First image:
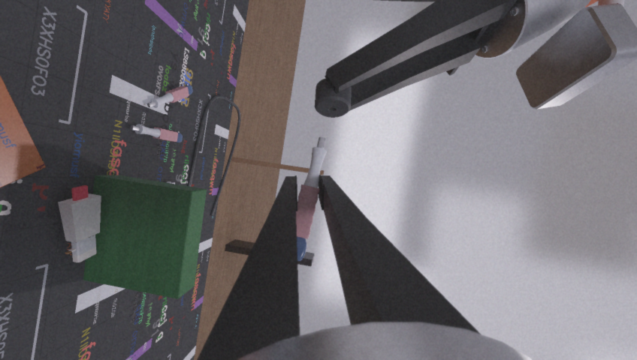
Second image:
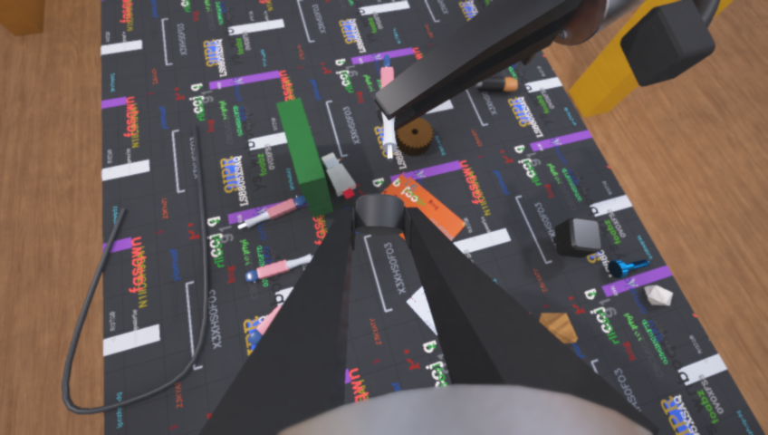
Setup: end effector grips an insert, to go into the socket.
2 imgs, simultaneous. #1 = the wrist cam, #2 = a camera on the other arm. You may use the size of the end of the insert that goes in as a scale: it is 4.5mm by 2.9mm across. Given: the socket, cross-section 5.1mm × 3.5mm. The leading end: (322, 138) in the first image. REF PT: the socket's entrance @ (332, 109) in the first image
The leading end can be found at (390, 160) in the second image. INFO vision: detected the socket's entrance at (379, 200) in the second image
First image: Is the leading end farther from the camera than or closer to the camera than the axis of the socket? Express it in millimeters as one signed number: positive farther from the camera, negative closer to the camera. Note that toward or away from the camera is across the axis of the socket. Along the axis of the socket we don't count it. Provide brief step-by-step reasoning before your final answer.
The first image: leading end at (322, 138), socket at (332, 109)
The second image: leading end at (390, 160), socket at (379, 200)
Let g be the gap along the axis, d the offset away from the first image's camera, and s the offset to the right in the first image
s ≈ -5.6 mm
In the first image it looks 17.6 mm out along the axis: 0.84 g + 0.55 d + 0.01 s = 17.6
In the second image it looks 5.0 mm across the axis (right is positive): -1.0 d + 0.01 s = 5.0
Solving: g = 24.3 mm, d = -5.1 mm
=> -5.1

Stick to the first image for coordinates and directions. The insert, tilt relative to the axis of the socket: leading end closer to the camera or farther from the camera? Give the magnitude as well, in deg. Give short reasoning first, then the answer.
If it were straight, the insert would be seen about 63° from end-on
It's seen about 66° from end-on
Its tail end leans 66 - 63 = 3° farther from the camera, so its leading end points closer to the camera
=> closer, 3 deg

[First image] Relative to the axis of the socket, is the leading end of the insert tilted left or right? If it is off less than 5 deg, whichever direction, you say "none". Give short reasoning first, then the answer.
Leading end at (322, 138)
50 mm back along its center line: (303, 215)
If it were straight, that would be at (318, 217)
The difference has a component of 14.4 px left
At about 1.75 px/mm, that's 14.4 / 1.75 = 8.2 mm
Its tail end leans asin(8.2 / 50) = 9° that way, so its leading end points right
=> right

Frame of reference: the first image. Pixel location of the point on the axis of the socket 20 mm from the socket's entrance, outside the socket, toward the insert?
(331, 136)

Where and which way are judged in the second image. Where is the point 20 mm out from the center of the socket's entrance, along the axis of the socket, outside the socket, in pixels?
(380, 163)

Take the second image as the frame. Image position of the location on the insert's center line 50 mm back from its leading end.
(387, 89)

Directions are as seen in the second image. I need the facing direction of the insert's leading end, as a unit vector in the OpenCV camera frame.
[0.02, 0.92, -0.39]

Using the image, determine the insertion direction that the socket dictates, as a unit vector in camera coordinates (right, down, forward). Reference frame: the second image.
[-0.04, 0.97, -0.23]

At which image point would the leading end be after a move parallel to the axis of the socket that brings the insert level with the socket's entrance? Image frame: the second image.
(388, 203)

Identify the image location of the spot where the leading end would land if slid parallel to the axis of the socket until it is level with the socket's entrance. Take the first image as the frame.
(324, 104)

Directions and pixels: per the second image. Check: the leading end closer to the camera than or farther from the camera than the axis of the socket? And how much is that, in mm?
farther, 5.7 mm

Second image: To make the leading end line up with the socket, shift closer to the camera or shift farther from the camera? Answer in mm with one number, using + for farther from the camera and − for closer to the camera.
-5.7
